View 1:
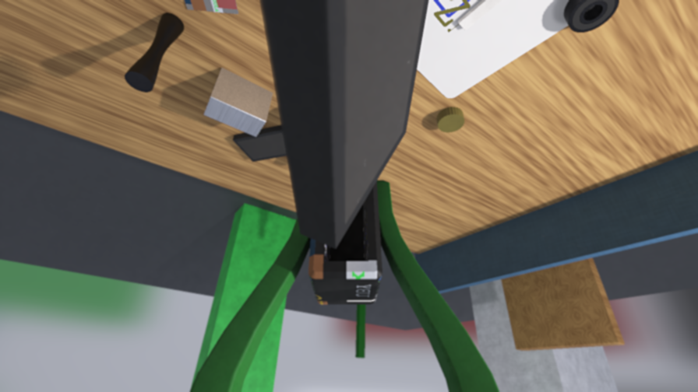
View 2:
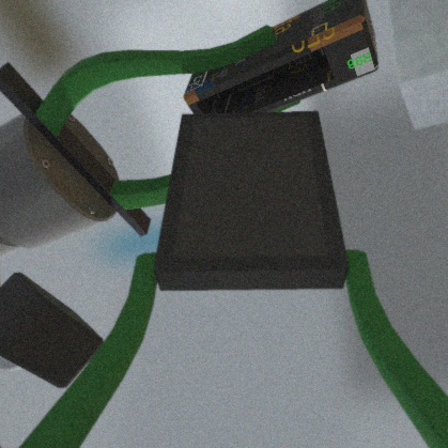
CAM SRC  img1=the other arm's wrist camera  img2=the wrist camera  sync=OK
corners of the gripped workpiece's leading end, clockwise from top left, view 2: [184, 114], [315, 111], [313, 131], [187, 134]
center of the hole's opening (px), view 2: [262, 91]
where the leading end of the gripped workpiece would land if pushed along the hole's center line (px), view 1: [359, 200]
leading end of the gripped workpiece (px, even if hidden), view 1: [361, 177]
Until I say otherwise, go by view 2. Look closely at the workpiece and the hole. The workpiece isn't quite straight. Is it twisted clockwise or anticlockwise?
clockwise
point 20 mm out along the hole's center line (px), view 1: [346, 149]
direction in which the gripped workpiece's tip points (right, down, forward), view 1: [-0.01, 0.68, 0.74]
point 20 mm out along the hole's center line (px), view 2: [257, 117]
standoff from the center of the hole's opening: 13.6 mm
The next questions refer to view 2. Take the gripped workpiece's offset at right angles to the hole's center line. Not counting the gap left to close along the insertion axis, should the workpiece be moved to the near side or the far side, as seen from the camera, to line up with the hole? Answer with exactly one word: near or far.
near
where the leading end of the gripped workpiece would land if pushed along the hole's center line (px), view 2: [253, 105]
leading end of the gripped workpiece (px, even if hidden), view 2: [249, 123]
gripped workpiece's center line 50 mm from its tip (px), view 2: [250, 196]
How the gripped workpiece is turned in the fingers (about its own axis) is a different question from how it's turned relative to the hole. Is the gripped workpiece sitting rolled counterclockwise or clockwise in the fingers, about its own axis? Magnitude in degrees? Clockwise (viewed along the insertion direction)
0.0°
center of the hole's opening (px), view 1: [346, 185]
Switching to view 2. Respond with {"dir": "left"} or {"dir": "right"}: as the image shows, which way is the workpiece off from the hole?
{"dir": "left"}
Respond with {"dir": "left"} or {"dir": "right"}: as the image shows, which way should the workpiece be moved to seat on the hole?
{"dir": "right"}
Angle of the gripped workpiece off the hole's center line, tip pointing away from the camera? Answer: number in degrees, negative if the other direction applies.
+4.0
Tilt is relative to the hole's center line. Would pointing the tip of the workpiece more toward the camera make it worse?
No
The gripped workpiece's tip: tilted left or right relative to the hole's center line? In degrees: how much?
left, 6.5°
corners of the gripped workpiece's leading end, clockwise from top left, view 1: [379, 128], [402, 135], [334, 246], [304, 234]
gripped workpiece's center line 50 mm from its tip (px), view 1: [370, 15]
